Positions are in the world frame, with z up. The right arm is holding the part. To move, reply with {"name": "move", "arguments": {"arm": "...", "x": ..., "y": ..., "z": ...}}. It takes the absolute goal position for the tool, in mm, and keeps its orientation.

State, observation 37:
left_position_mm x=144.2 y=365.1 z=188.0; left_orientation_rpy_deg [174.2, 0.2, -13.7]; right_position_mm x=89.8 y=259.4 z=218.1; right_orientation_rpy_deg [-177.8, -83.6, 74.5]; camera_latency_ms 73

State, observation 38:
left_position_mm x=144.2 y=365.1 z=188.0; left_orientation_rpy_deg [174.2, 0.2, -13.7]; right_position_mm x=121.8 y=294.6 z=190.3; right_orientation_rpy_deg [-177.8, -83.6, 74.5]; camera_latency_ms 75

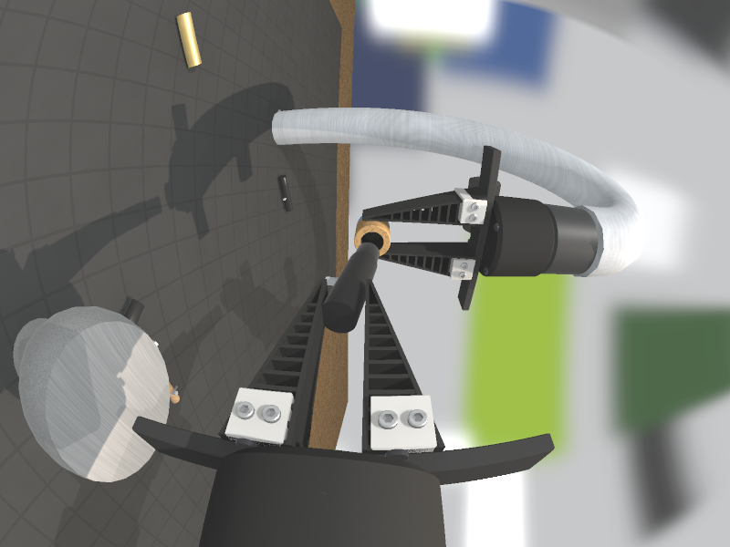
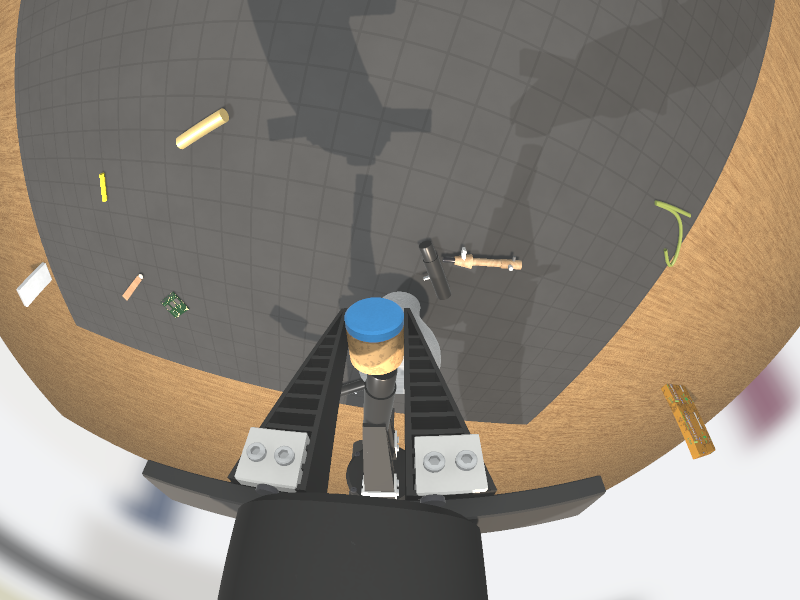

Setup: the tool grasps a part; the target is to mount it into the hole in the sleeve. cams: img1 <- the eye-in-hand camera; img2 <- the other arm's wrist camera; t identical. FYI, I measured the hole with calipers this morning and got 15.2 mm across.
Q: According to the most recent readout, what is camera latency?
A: 75 ms
